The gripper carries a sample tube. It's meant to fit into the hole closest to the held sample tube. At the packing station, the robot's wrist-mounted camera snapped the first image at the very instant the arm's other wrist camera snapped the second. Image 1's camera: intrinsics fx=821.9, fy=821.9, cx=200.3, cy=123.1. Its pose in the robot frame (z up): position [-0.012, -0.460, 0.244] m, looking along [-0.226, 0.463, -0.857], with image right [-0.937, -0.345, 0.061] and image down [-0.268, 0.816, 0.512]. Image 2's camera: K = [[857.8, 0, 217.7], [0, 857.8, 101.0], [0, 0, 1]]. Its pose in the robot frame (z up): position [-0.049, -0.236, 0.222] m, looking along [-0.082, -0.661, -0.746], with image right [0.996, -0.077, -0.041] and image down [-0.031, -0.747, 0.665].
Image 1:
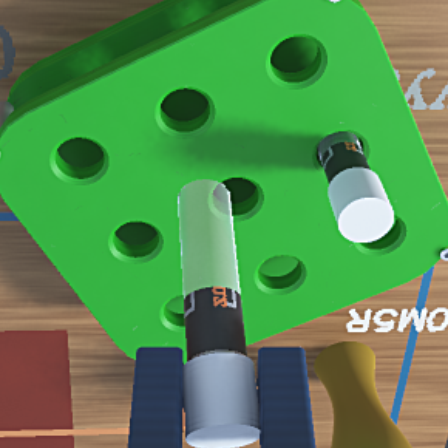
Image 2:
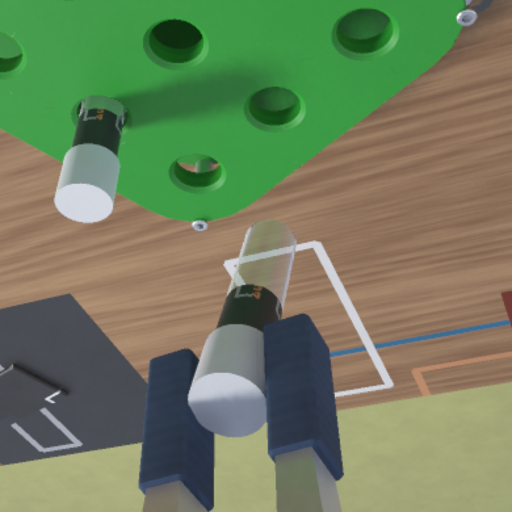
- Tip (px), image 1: (203, 192)
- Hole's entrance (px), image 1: (185, 113)
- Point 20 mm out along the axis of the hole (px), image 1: (189, 159)
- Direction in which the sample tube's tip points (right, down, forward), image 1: [-0.07, -0.78, 0.62]
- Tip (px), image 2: (271, 239)
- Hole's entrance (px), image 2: (274, 109)
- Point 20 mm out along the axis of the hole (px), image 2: (275, 172)
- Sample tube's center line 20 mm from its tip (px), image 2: (256, 297)
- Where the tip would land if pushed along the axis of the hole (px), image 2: (270, 119)
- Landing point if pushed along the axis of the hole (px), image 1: (193, 104)
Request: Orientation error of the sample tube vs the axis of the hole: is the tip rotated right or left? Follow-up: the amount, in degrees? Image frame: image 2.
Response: 8° right
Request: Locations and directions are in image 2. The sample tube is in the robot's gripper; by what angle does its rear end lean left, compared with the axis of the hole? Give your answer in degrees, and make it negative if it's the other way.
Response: +8
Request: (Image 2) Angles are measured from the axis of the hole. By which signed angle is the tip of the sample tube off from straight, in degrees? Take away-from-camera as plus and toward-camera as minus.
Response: +19°
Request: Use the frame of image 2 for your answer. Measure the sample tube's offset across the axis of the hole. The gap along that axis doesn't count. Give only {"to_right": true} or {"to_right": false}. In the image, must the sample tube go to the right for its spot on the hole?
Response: {"to_right": true}
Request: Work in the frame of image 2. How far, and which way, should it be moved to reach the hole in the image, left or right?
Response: 1 mm right
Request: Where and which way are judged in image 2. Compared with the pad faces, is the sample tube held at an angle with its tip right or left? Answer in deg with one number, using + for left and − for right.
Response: -4
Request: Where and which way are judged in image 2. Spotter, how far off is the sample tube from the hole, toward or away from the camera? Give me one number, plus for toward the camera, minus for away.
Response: -3 mm
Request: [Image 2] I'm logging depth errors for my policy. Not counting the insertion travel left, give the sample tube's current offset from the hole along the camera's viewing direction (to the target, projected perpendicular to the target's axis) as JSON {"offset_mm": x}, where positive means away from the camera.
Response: {"offset_mm": 3}
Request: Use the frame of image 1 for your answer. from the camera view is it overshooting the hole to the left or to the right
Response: to the right
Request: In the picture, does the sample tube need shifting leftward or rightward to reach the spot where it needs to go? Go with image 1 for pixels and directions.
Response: It needs shifting leftward.
